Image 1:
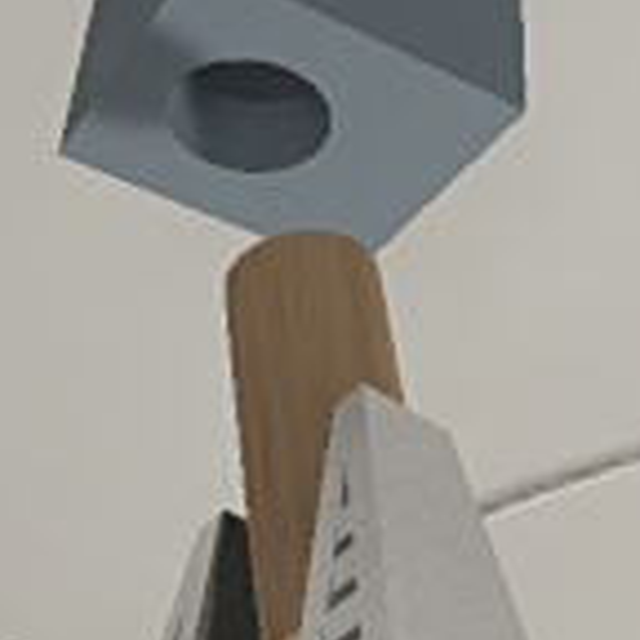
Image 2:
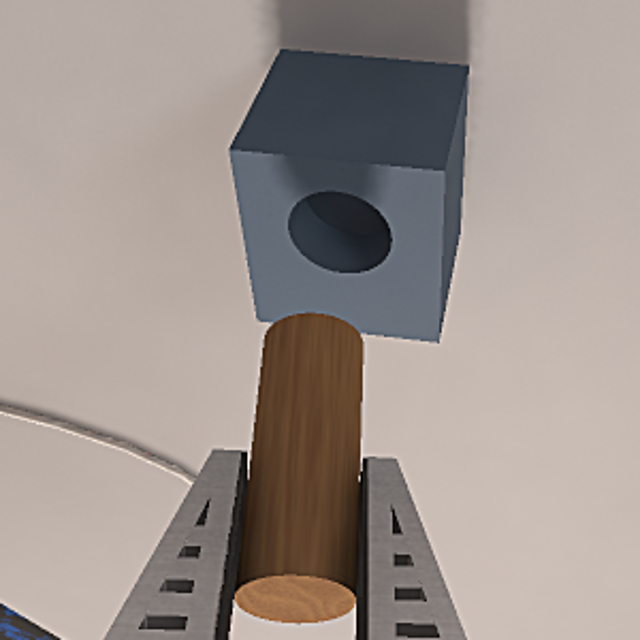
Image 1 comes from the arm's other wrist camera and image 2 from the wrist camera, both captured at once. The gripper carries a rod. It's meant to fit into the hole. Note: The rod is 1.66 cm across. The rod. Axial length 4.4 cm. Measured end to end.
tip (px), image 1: [302, 284]
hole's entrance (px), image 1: [248, 118]
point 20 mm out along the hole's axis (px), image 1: [230, 264]
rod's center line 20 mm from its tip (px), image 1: [324, 439]
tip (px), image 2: [313, 344]
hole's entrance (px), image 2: [339, 234]
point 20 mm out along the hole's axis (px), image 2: [312, 314]
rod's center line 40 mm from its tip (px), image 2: [297, 572]
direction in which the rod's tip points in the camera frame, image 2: [-0.01, -0.78, 0.63]
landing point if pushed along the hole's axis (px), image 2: [337, 270]
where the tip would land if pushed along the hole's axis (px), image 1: [313, 152]
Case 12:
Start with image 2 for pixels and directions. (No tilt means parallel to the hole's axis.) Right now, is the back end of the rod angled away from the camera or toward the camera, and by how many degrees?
Away from the camera, 2 degrees
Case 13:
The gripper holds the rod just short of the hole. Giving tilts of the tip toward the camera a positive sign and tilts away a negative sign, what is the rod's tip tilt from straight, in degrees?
+2°
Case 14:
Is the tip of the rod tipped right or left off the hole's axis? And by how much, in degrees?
left, 11 deg
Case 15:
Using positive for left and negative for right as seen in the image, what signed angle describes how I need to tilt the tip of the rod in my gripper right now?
-11°
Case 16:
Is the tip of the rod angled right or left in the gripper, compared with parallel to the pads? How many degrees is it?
0 deg
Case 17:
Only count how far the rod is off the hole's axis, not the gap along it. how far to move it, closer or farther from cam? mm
closer, 9 mm
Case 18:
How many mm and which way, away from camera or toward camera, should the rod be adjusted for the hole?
9 mm toward the camera.
